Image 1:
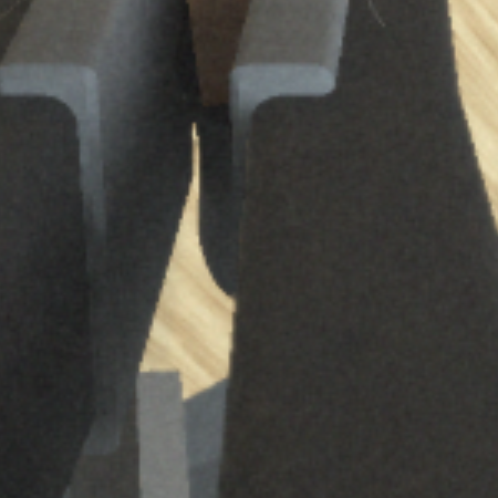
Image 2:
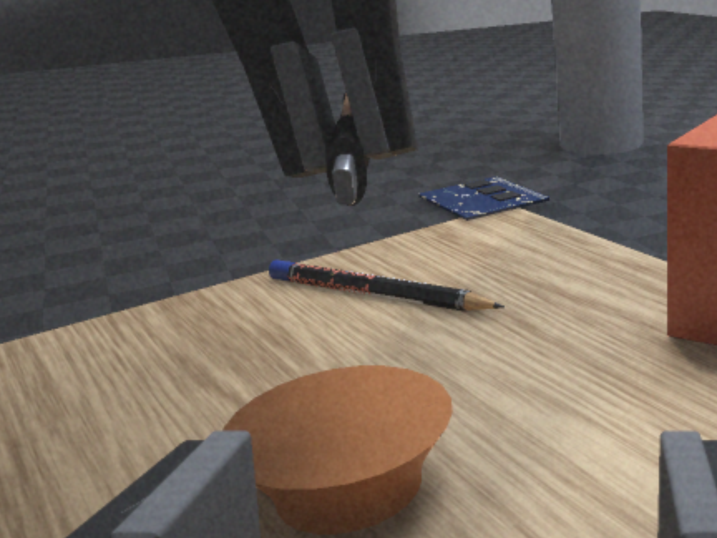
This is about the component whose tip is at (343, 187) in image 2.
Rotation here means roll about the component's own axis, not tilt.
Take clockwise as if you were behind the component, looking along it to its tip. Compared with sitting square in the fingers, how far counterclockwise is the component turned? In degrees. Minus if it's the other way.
+9

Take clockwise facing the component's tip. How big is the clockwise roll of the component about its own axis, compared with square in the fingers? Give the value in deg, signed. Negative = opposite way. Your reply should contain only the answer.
+9

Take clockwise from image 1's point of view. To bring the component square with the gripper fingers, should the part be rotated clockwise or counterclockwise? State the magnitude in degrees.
Clockwise, 9 degrees

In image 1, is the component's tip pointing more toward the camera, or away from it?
Away

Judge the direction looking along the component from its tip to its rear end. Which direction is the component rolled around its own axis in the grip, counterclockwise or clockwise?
Clockwise
